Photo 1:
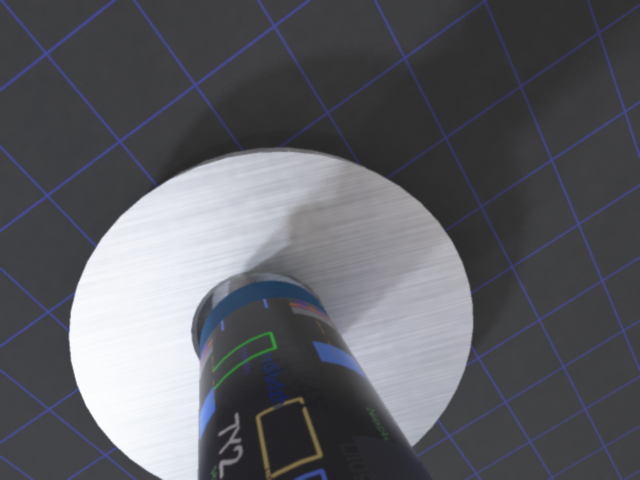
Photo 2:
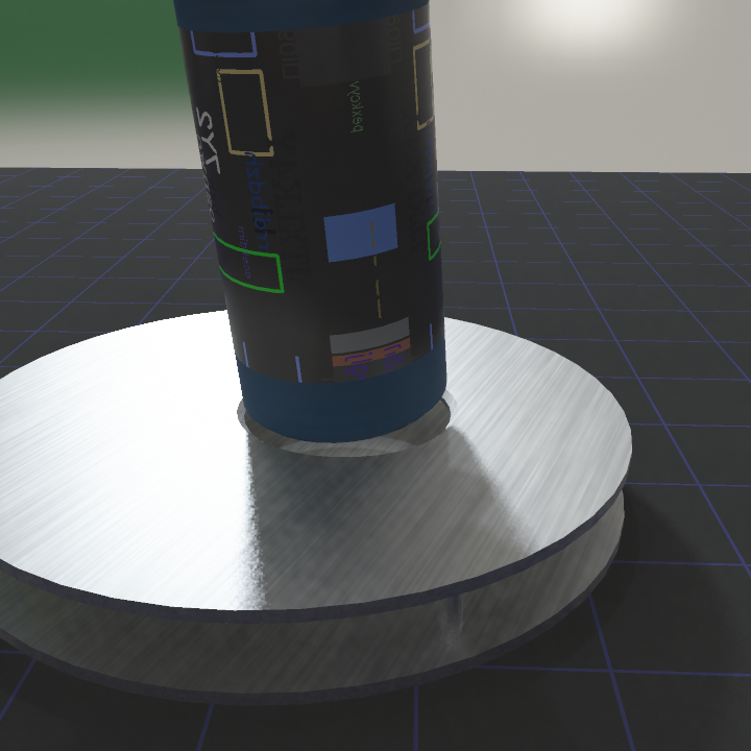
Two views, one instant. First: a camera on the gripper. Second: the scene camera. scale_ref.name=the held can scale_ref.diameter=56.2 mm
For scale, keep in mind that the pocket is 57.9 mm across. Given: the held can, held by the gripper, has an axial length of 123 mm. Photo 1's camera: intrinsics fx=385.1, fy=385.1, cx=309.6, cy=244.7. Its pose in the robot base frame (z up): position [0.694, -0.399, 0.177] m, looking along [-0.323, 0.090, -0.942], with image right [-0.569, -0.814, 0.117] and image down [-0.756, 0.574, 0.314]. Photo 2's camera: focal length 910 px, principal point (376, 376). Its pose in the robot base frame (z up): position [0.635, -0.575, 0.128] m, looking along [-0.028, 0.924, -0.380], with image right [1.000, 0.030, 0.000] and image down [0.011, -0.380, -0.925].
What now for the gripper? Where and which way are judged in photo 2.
Tilt the held can's back end 5 degrees right and 6 degrees away from the camera, pivoting on its leading end. Shift the held can 2.4 mm away from the camera. Then push it straight in.
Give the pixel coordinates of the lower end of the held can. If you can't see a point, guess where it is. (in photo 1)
(266, 338)
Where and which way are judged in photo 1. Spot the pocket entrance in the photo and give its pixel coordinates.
(261, 333)
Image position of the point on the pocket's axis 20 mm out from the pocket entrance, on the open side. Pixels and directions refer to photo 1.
(261, 359)
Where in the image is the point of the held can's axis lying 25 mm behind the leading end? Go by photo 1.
(276, 372)
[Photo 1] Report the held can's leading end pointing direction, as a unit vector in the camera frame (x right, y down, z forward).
[-0.25, -0.30, 0.92]
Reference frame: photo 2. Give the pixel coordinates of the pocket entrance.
(347, 406)
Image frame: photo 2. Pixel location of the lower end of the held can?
(345, 390)
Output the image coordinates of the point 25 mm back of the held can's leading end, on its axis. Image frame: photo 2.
(336, 308)
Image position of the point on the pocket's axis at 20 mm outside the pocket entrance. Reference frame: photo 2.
(346, 339)
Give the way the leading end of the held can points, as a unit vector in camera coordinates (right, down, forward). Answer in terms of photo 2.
[0.08, 0.87, 0.48]
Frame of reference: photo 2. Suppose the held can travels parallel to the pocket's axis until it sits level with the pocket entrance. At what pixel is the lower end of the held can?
(345, 409)
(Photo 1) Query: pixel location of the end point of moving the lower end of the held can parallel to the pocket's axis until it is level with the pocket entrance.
(266, 331)
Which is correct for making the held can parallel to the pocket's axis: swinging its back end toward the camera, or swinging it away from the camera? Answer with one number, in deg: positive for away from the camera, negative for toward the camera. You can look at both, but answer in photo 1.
1
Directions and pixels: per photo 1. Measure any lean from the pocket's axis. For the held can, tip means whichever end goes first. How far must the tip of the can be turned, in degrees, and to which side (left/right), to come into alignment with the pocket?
8 degrees, right
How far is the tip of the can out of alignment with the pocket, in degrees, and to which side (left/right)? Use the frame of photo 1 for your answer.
8 degrees, left
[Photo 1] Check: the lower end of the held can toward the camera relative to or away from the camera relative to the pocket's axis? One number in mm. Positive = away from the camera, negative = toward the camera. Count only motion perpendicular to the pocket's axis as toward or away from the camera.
-1.1
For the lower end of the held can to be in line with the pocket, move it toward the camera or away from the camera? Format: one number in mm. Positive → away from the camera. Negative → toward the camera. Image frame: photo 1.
1.1
